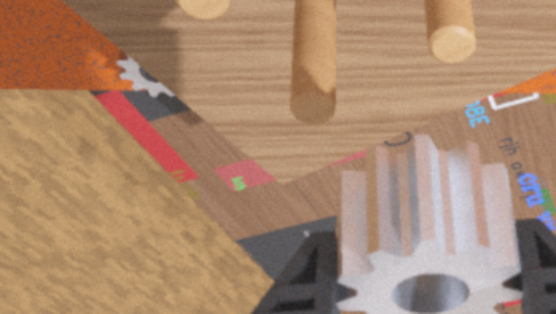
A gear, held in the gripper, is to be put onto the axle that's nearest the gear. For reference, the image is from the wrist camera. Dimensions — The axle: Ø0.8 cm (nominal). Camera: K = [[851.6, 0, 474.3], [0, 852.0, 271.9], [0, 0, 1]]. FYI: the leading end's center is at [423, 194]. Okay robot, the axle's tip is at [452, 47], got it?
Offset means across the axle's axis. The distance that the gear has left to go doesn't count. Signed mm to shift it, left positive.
-6.2 mm
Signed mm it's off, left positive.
6.2 mm
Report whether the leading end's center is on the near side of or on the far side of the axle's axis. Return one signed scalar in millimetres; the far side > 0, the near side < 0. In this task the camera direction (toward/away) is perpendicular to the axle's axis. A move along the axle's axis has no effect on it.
-1.6
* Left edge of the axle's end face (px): [432, 49]
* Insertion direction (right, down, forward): [-0.08, -0.84, 0.54]
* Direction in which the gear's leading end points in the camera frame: [-0.08, -0.84, 0.54]
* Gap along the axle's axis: 31.3 mm
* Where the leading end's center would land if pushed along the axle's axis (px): [414, 43]
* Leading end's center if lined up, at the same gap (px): [467, 197]
